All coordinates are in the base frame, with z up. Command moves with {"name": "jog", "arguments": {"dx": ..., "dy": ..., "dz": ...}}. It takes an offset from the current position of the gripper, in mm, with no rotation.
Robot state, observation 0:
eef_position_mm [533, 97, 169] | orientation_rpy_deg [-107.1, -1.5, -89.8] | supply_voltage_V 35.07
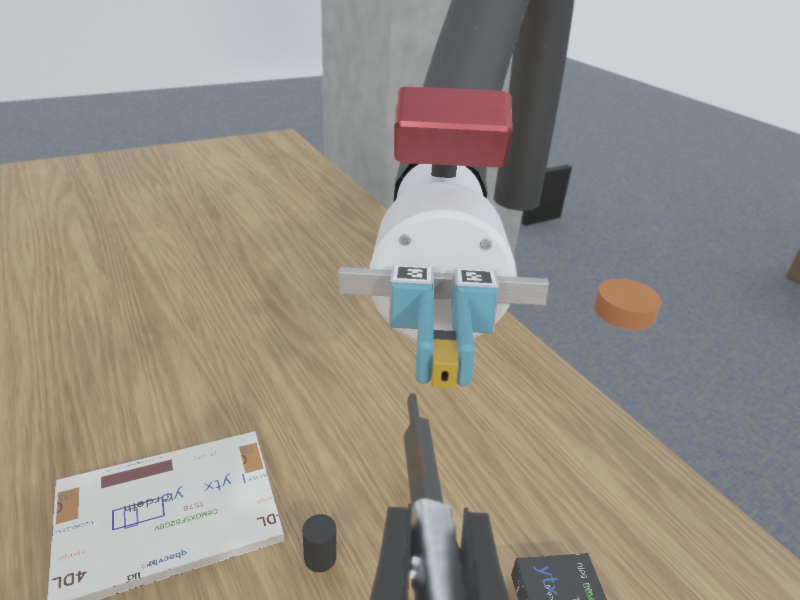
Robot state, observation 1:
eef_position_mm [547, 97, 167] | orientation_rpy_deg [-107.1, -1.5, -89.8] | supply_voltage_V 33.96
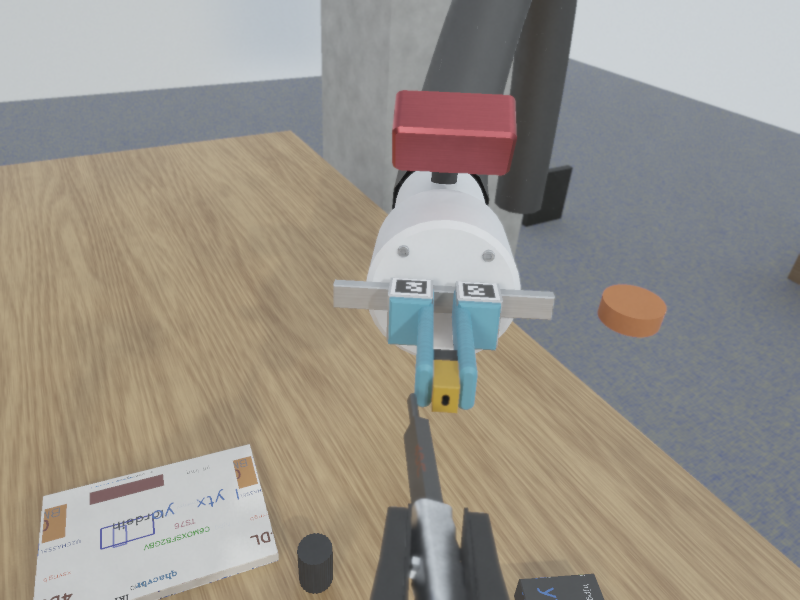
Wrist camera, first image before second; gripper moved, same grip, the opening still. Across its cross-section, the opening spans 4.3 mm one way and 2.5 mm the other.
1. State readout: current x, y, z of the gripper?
[547, 97, 167]
